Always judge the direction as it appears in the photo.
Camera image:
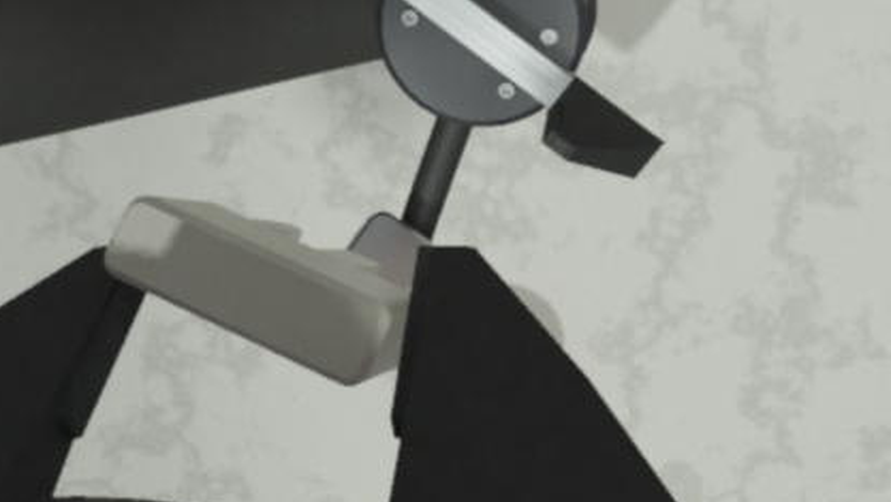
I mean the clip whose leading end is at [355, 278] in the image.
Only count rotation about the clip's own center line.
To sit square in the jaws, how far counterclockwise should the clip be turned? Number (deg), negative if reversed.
22

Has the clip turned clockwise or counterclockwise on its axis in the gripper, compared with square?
Clockwise
